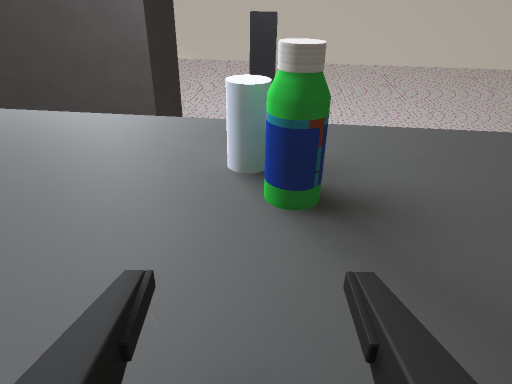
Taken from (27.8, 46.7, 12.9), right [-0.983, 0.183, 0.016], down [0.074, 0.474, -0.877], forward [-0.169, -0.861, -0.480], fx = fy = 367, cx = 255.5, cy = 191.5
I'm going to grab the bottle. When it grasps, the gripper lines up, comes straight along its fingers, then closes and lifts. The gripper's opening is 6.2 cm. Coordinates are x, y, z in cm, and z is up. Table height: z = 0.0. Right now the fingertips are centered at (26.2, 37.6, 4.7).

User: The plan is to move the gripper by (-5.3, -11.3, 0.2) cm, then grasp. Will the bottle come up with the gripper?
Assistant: No

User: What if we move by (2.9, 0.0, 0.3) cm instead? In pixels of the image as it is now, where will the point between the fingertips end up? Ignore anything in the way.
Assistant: (158, 282)

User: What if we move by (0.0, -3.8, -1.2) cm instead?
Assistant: (234, 240)
